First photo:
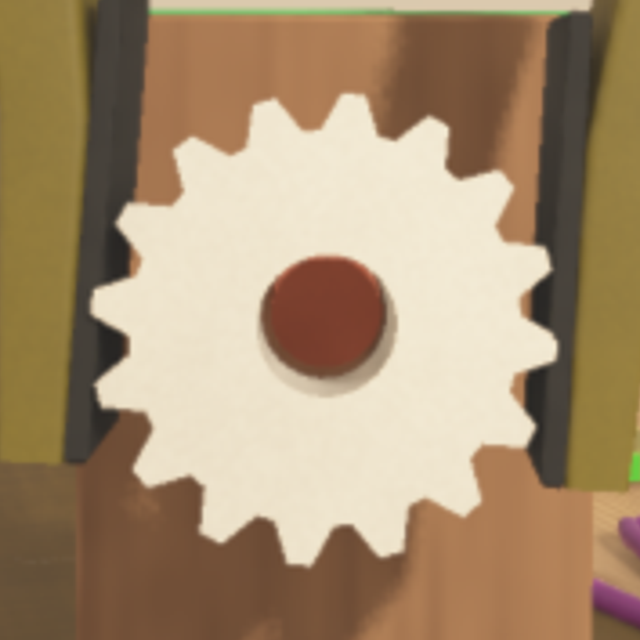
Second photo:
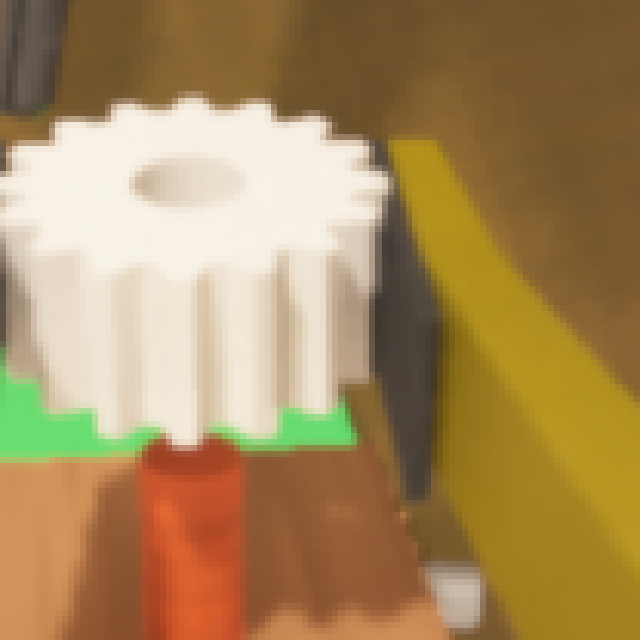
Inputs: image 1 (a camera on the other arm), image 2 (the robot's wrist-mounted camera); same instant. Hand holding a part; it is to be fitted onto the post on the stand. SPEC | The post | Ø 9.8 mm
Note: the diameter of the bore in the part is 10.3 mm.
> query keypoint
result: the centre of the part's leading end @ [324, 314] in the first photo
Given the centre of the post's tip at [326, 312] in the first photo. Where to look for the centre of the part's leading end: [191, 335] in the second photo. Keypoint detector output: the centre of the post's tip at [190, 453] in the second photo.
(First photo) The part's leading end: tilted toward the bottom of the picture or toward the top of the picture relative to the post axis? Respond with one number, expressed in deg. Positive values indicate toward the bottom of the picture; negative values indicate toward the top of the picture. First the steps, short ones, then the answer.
Leading end at [324, 314]
10 mm back along its center line: [325, 321]
If it were straight, that would be at [323, 338]
The difference has a component of 17.3 px toward the top of the picture
At about 13.14 px/mm, that's 17.3 / 13.14 = 1.3 mm
Its rear end leans asin(1.3 / 10) = 7° that way, so its leading end points toward the bottom of the picture
=> 7
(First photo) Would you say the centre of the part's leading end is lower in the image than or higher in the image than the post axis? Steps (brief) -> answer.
Leading end at [324, 314], post at [326, 312]
Gap along the axis ≈ 13.1 mm
Pushed straight on, it lands at [324, 287]
Its miss has a component of 25.0 px toward the top of the picture
Scale that way ≈ 11.25 px/mm
Offset = 25.0 / 11.25 = 2.2 mm
=> Higher
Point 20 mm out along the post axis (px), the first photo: [324, 359]
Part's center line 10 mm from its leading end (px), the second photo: [189, 238]
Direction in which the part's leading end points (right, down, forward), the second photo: [0.03, 0.90, 0.44]
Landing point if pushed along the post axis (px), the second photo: [193, 464]
